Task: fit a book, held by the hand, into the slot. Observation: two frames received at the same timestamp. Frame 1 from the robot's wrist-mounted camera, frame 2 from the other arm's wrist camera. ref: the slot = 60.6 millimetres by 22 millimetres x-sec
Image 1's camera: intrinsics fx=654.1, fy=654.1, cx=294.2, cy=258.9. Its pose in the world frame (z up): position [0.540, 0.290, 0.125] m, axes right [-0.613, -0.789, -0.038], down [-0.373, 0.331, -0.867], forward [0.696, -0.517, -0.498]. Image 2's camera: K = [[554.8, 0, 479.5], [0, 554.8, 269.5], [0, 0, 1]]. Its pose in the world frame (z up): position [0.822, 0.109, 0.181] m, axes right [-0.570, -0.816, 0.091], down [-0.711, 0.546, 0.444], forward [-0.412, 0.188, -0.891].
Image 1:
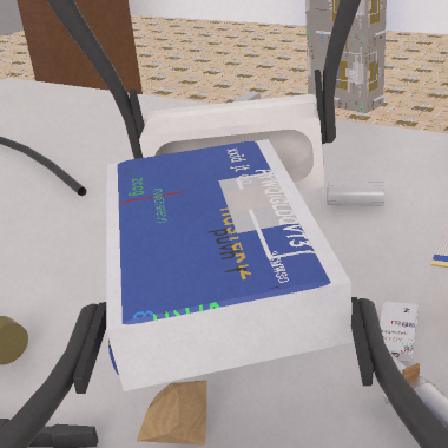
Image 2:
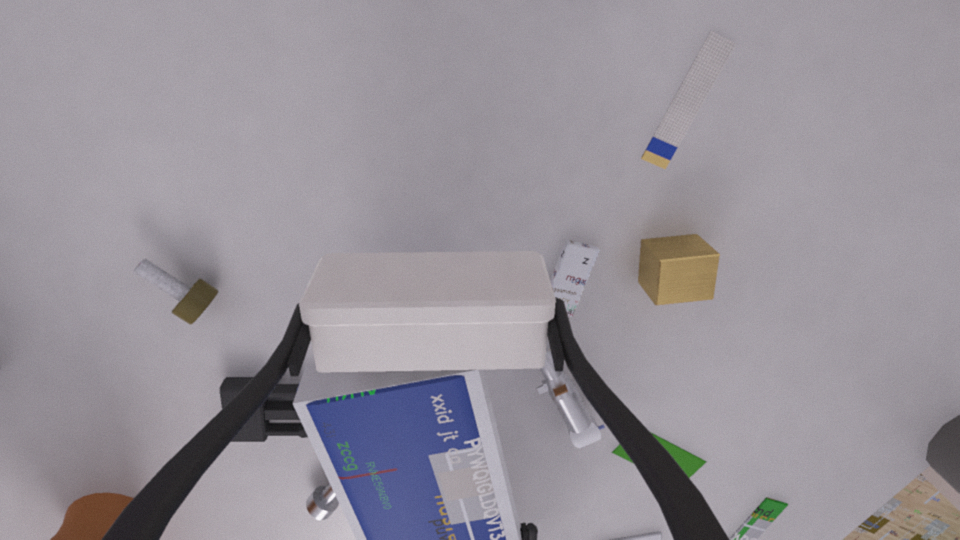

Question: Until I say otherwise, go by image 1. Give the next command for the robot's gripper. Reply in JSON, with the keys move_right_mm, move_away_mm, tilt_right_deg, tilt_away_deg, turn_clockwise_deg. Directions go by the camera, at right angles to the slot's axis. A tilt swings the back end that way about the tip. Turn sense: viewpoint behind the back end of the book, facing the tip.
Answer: {"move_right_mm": 15.0, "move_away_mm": -3.6, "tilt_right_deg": -11, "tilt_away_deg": 3, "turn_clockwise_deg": -1}

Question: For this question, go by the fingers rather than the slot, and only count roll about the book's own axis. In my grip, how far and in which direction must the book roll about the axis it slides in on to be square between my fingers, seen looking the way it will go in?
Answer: 4.7° clockwise

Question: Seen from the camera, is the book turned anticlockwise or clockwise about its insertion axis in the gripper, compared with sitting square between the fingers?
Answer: Anticlockwise
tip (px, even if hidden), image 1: [191, 175]
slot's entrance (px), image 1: [234, 162]
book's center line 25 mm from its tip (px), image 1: [199, 205]
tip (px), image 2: [386, 367]
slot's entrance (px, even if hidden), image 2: [433, 341]
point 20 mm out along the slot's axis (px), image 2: [435, 390]
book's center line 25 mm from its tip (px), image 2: [405, 423]
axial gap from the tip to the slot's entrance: 9.6 mm
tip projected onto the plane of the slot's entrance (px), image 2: [383, 343]
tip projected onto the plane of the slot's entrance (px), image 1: [193, 165]

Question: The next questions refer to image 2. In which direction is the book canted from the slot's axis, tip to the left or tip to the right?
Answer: left

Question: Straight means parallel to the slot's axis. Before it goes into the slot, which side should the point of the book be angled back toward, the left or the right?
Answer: It should be angled back toward the right.
